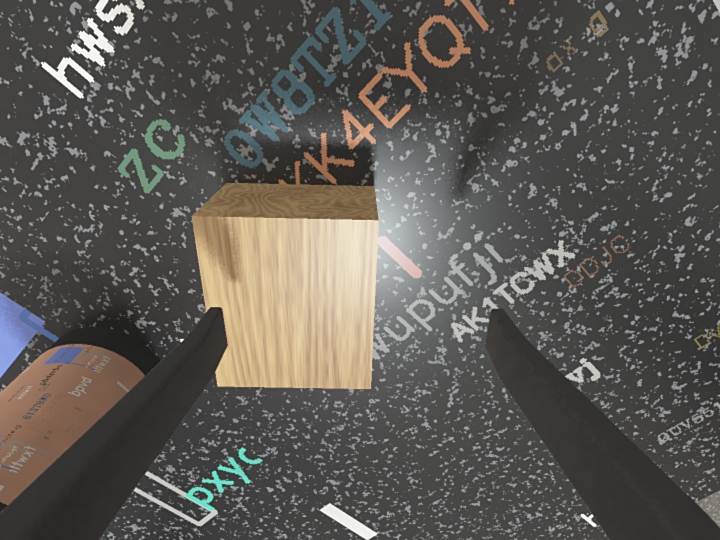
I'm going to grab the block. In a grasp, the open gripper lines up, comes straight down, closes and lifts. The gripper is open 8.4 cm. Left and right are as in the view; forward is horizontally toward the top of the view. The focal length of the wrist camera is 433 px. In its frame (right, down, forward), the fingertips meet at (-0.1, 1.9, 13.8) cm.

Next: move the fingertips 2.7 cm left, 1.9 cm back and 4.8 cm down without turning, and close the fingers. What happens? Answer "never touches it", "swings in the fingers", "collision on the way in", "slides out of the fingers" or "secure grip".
secure grip

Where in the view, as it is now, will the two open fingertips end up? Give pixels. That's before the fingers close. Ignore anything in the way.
(198, 302) and (390, 303)
